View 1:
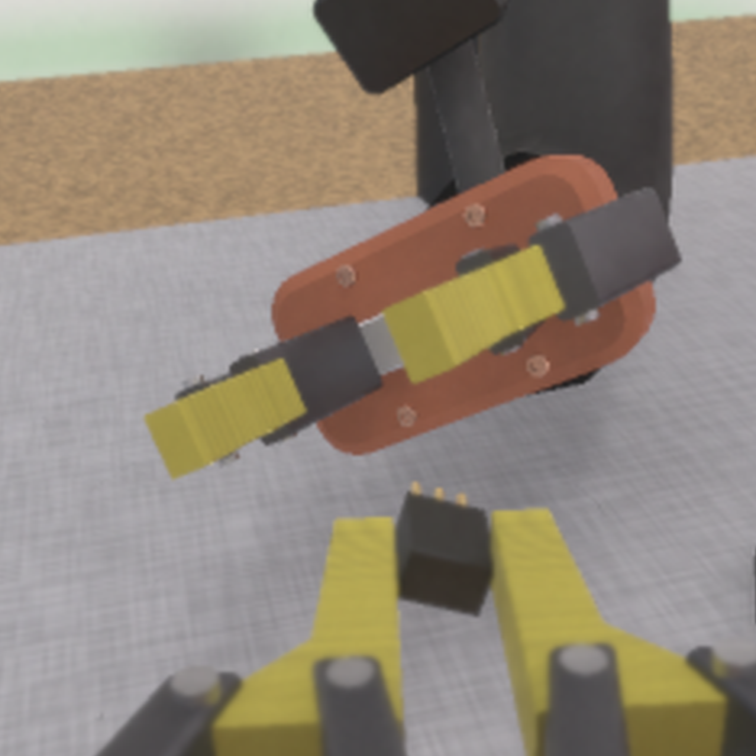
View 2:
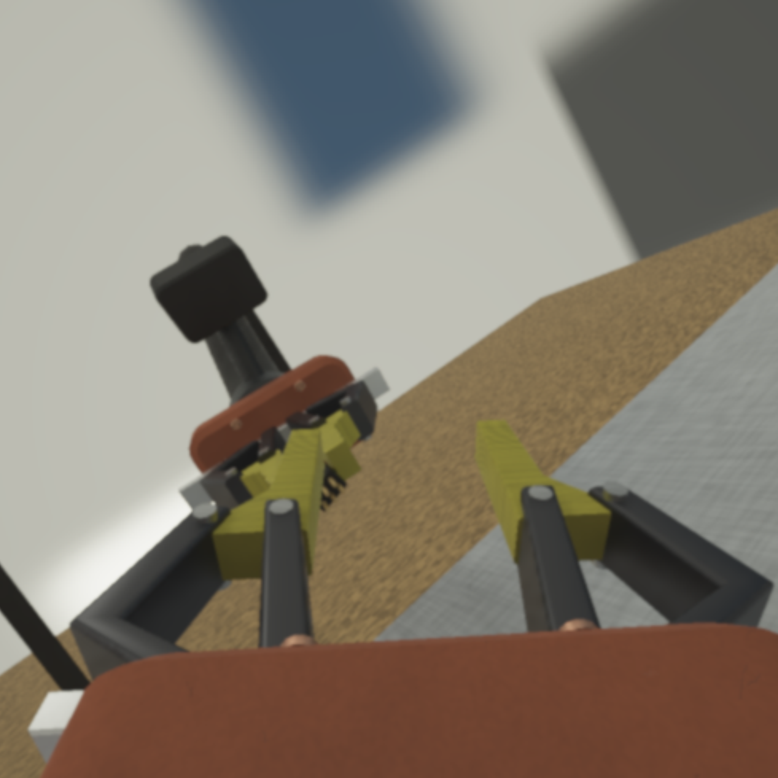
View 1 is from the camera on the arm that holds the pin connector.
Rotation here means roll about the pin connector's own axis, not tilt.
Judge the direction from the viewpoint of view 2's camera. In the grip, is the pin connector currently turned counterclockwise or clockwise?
Counterclockwise
